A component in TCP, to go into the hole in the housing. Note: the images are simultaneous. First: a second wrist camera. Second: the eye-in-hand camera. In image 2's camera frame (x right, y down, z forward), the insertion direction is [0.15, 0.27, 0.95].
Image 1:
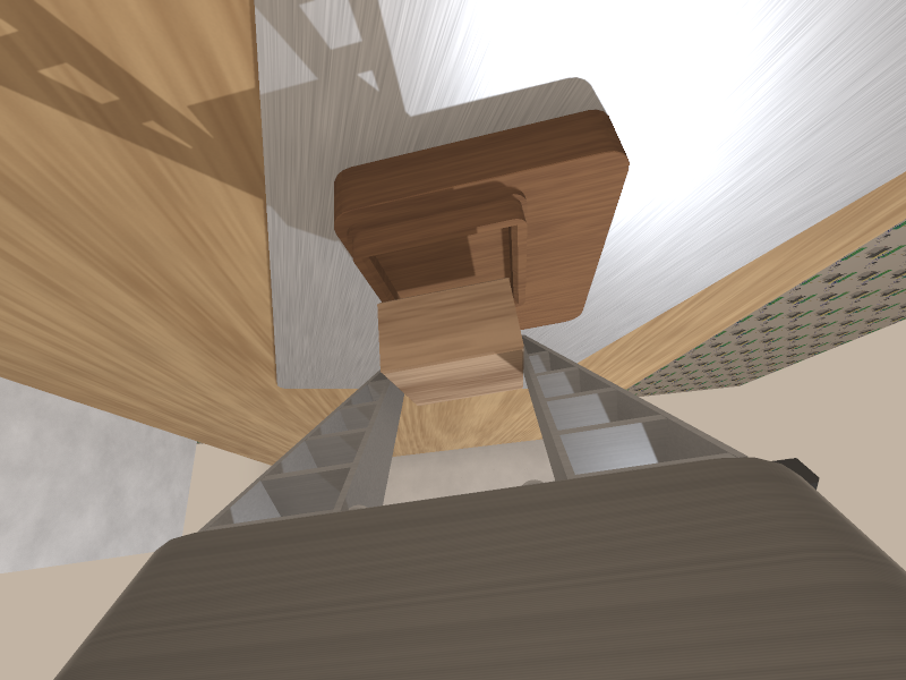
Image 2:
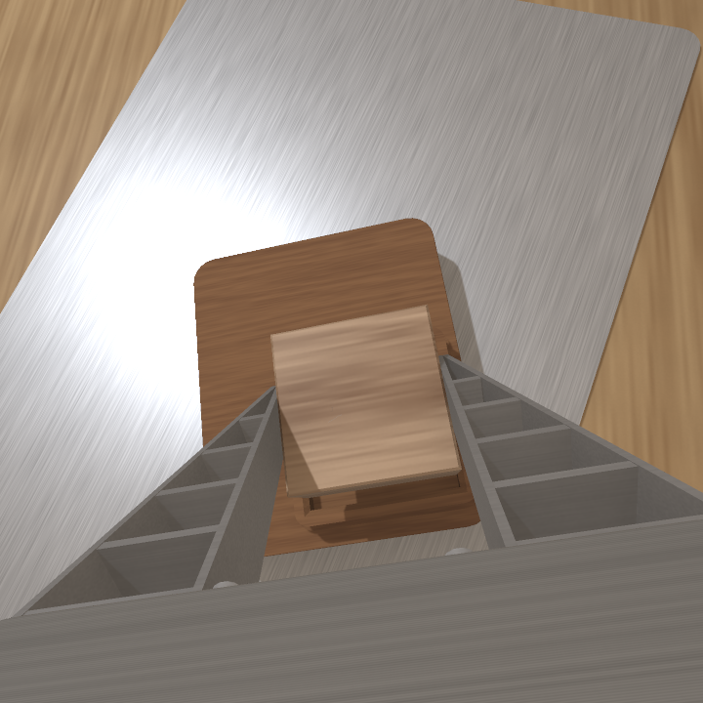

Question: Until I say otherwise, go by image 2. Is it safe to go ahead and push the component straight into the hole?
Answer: Yes. It's lined up and straight, so slide it straight in.
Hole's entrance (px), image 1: (451, 284)
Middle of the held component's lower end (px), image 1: (452, 319)
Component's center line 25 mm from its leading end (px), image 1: (460, 374)
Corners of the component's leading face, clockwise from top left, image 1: (379, 302), (506, 277), (509, 331), (413, 349)
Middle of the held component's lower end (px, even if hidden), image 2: (370, 413)
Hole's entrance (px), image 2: (371, 423)
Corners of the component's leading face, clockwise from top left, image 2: (295, 360), (426, 336), (453, 472), (311, 495)
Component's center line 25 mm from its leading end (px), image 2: (360, 399)
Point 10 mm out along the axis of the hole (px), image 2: (368, 419)
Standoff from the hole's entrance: 17 mm
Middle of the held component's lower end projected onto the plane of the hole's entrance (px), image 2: (375, 421)
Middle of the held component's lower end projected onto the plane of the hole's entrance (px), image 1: (448, 285)
